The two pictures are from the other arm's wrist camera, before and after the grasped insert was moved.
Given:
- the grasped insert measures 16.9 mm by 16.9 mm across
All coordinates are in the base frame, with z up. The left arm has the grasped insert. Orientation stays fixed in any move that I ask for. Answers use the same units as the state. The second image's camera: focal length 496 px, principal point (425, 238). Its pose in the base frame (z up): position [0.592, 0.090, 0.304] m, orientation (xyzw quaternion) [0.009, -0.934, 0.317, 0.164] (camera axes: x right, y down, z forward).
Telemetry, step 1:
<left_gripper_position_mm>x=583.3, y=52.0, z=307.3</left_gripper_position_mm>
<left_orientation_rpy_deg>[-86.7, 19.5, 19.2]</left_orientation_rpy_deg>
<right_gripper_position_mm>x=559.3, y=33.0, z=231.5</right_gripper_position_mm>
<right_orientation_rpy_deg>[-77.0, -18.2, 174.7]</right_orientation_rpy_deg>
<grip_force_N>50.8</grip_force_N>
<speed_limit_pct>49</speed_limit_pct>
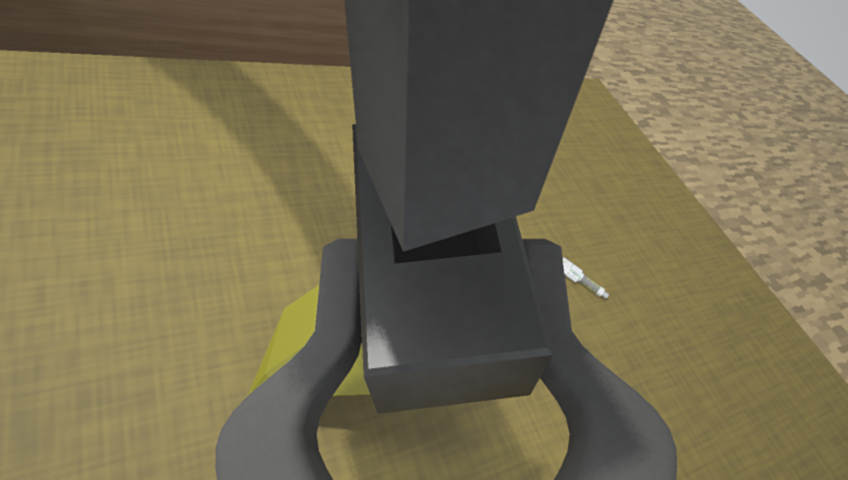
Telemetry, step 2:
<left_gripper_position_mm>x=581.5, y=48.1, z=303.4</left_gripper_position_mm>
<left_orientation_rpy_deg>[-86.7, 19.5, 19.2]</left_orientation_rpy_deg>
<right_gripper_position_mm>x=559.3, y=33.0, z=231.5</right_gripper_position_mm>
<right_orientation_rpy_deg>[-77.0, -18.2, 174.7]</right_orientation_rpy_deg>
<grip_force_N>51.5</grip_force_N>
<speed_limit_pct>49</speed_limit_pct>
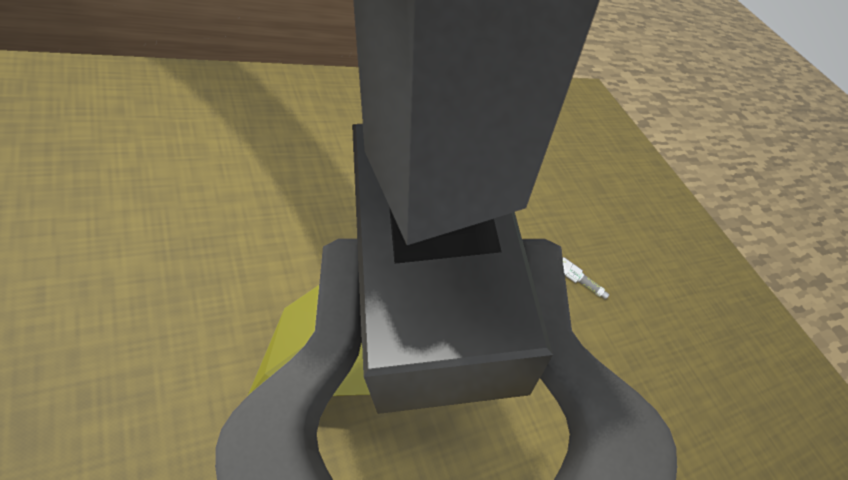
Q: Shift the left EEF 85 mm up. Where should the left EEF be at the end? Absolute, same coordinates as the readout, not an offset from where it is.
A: x=581.5, y=48.1, z=388.4
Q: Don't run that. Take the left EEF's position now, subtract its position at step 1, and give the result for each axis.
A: x=-1.8, y=-3.9, z=-3.9
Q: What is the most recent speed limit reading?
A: 49%
